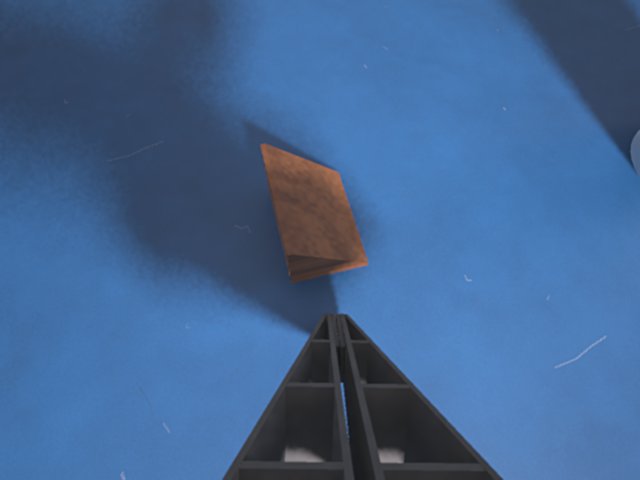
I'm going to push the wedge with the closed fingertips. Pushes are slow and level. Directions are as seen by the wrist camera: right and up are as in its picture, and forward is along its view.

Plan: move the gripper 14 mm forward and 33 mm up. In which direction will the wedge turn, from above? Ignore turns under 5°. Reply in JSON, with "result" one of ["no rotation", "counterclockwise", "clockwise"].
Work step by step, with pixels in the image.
The push goes from [334, 329] to [333, 246].
In the image, it goes mostly up.
The center of mass is at [305, 216]. Projected to the push's height, it's at [306, 223].
The push's line passes right of the center of mass.
Pushing up, right of the center of mass, turns it counterclockwise.
Answer: {"result": "counterclockwise"}
